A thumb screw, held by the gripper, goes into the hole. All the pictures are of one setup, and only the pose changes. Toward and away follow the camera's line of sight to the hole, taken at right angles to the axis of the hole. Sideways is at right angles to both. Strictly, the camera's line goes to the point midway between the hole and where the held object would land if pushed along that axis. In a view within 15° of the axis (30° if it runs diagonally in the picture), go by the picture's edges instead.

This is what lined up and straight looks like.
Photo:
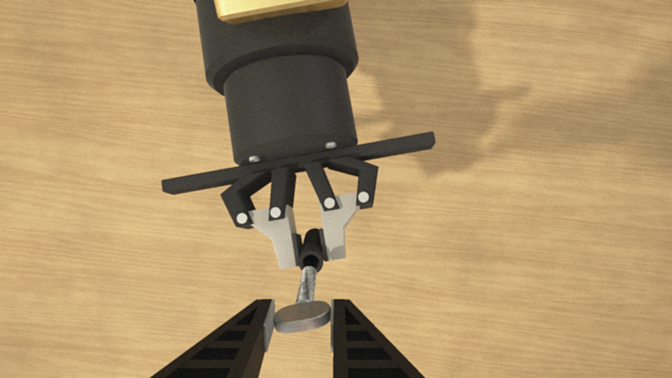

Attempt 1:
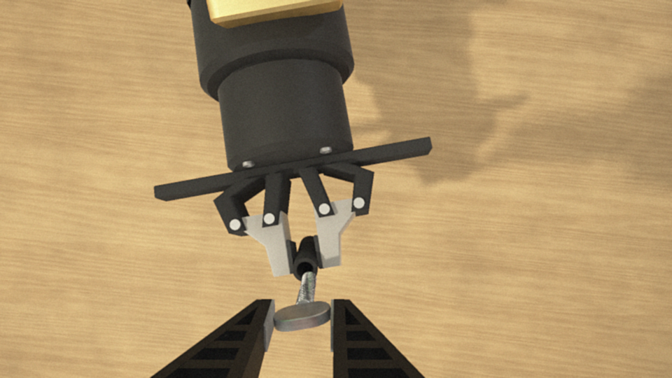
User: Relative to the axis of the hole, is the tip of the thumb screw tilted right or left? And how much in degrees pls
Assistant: 0°
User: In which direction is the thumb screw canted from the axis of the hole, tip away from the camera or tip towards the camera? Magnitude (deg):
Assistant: Away, 2°
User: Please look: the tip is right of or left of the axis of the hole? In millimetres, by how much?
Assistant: Right, 2.4 mm
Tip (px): (309, 278)
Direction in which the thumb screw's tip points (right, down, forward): [0.00, -0.11, 0.99]

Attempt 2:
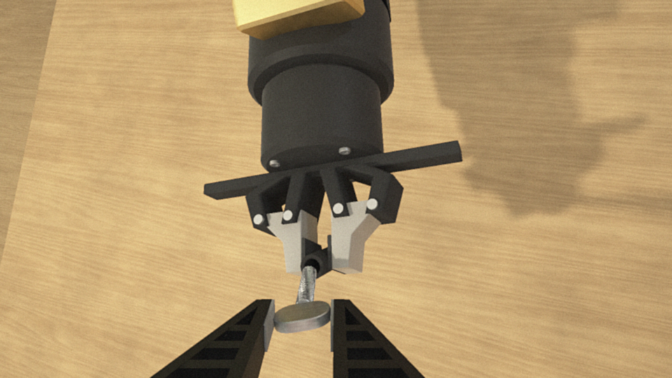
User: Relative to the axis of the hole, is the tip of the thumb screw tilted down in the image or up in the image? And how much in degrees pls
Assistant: Up, 17°
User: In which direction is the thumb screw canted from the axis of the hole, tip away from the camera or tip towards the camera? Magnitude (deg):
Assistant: Away, 13°
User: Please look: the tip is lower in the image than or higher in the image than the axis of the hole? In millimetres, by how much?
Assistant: Lower, 1.5 mm
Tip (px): (309, 272)
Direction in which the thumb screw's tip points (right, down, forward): [0.00, -0.18, 0.98]

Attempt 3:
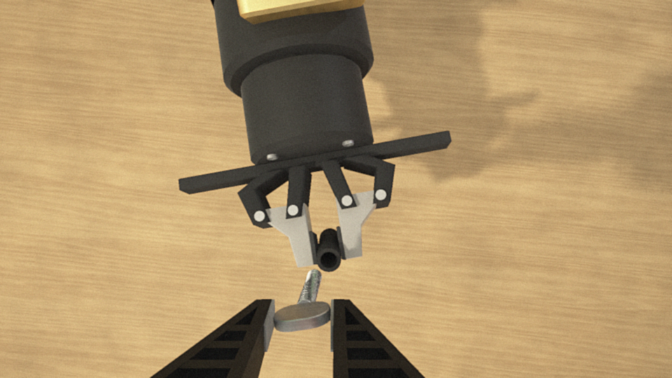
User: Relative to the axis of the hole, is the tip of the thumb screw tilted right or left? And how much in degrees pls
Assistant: Right, 3°
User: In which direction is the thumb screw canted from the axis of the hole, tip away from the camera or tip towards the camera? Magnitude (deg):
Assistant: 0°
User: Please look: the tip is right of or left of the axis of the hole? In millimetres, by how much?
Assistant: Left, 5.2 mm
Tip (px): (314, 275)
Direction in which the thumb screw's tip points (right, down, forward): [0.06, -0.14, 0.99]

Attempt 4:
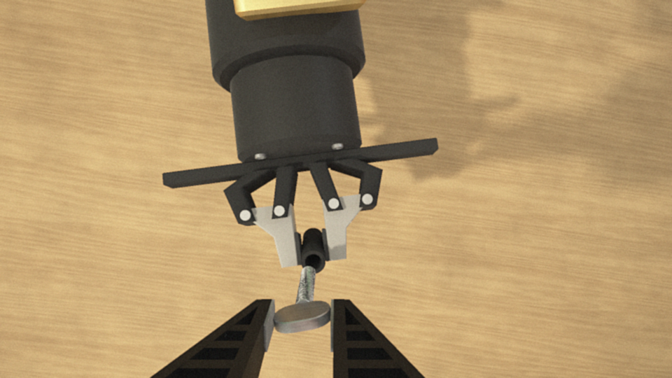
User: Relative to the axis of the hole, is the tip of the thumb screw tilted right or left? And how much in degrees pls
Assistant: Right, 2°
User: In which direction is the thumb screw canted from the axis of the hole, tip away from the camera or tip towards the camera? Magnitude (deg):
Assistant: 0°
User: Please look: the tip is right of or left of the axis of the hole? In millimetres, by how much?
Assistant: Left, 2.0 mm
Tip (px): (308, 272)
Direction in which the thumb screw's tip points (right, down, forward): [-0.01, -0.18, 0.98]

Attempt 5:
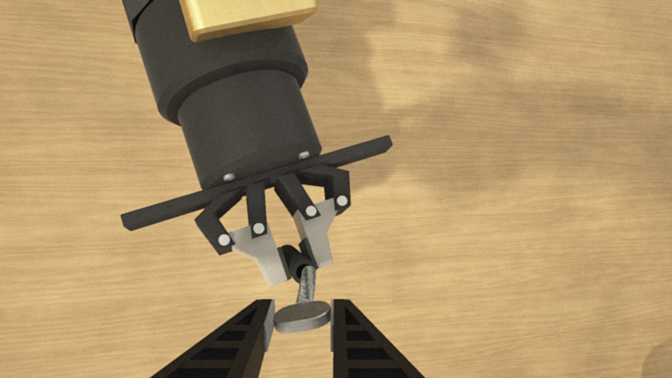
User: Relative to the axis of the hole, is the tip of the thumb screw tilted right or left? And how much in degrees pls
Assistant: Right, 18°
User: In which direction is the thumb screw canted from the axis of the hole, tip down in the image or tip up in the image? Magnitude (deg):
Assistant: Up, 7°
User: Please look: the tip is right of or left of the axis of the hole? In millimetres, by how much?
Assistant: Left, 0.4 mm
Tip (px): (309, 272)
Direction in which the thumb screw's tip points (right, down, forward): [0.00, -0.18, 0.98]

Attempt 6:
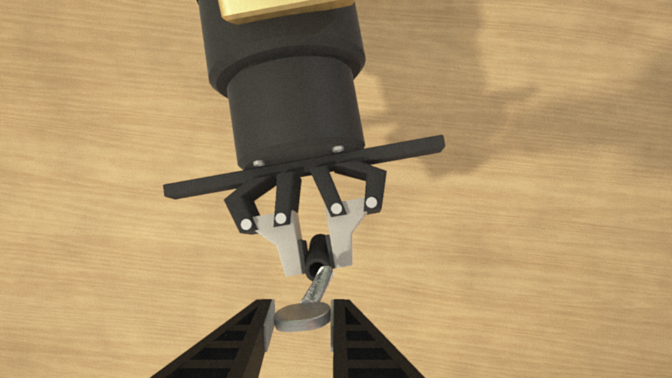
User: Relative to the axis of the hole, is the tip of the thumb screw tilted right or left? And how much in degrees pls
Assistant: Right, 10°
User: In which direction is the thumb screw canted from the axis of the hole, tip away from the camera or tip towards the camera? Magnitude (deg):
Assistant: Towards, 1°
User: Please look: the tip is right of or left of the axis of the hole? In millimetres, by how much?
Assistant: Right, 3.7 mm
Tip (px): (326, 272)
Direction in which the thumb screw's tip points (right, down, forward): [0.18, -0.19, 0.97]

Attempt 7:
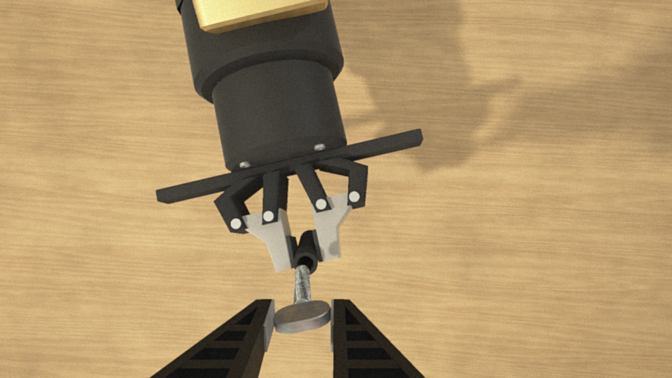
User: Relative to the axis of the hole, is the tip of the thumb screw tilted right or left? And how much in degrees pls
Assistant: Left, 4°
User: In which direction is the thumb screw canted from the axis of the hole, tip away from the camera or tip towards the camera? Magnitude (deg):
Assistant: 0°
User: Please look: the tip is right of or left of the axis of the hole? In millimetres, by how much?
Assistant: Left, 0.7 mm
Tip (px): (302, 271)
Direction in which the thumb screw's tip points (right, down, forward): [-0.07, -0.19, 0.98]
